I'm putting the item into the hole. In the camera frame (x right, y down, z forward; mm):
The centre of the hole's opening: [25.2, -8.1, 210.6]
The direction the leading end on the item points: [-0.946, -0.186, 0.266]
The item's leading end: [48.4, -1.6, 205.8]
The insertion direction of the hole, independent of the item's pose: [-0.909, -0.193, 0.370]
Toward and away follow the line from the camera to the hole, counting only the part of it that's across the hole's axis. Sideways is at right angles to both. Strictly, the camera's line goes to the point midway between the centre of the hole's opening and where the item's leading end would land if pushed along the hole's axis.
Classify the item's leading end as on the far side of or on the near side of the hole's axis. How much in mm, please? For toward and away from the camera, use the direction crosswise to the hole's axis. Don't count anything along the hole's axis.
Far side, 4.4 mm
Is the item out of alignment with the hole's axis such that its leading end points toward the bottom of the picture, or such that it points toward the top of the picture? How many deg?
0°
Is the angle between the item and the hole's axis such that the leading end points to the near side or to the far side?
Near side
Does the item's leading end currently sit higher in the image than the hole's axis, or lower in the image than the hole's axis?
Lower
